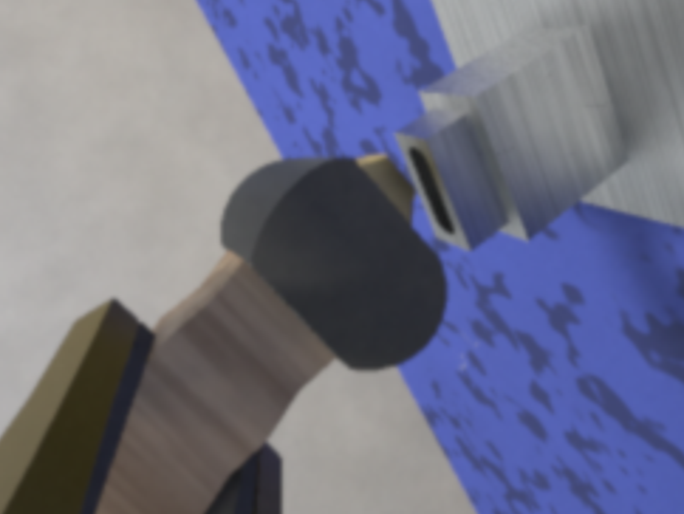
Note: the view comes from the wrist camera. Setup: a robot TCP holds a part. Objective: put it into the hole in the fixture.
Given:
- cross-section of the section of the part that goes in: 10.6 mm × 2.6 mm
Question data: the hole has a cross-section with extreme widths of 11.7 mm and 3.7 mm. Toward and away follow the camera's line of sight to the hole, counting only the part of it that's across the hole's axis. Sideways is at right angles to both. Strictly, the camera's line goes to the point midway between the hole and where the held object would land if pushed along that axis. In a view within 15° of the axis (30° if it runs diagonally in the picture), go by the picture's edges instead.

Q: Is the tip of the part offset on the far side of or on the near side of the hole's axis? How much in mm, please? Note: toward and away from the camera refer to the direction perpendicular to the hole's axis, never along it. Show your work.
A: Tip at x=399, y=172, hole at x=431, y=191
Gap along the axis ≈ 1.3 mm
Pushed straight in, it lands at x=407, y=166
Its miss has a component of 5.6 px to the far side
Scale that way ≈ 3.67 px/mm
Offset = 5.6 / 3.67 = 1.5 mm
So: Far side, 1.5 mm

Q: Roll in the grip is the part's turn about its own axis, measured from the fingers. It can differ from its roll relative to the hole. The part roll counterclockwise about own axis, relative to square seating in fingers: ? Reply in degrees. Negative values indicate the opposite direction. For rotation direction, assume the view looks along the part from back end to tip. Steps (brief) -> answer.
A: Across its tip, its midline runs from x=383, y=153 to x=414, y=190
Square in the fingers, that would run from x=385, y=154 to x=412, y=189
So it's rolled about 10° counterclockwise
So: 10

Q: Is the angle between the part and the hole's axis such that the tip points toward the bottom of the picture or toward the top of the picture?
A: Up

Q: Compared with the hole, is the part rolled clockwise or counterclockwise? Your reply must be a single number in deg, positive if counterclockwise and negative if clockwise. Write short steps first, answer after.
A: Across its tip, its midline runs from x=383, y=153 to x=414, y=190
Matched to the hole, that would run from x=385, y=154 to x=412, y=189
So it's rolled about 10° counterclockwise
So: 10

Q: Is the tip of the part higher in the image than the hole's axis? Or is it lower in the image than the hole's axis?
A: Higher

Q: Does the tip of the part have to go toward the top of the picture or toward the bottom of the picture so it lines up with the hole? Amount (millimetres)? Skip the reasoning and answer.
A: Down, 3.8 mm
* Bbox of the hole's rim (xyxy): [408, 146, 454, 235]
